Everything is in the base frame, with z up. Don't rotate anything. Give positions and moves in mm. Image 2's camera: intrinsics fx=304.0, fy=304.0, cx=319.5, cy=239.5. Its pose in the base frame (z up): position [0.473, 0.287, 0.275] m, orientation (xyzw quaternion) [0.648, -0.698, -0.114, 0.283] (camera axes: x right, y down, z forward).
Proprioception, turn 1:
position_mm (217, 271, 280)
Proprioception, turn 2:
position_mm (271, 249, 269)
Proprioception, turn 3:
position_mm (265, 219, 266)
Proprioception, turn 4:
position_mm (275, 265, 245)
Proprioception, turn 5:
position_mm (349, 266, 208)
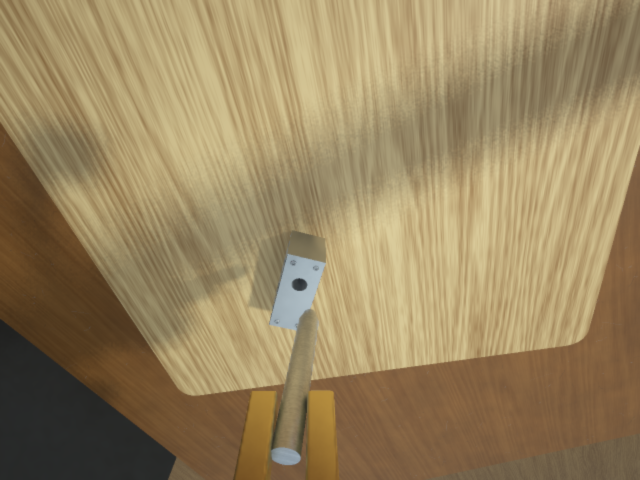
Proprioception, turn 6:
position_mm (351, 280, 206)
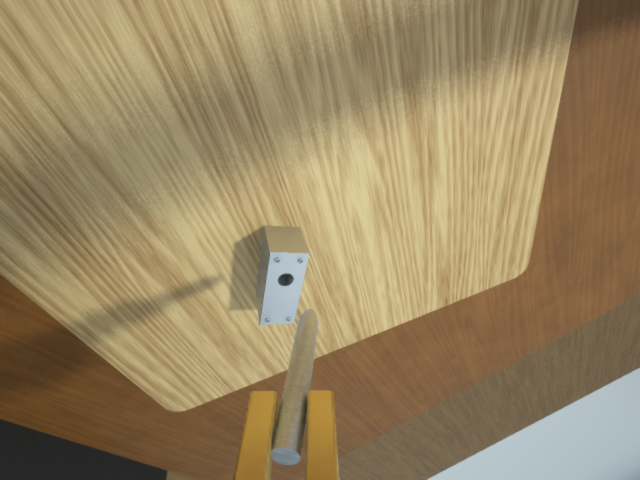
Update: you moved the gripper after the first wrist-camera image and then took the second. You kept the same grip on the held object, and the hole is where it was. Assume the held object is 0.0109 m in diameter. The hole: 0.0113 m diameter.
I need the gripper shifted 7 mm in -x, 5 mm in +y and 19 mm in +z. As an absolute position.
(344, 285, 225)
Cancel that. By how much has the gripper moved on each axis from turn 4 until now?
(76, 15, -39)
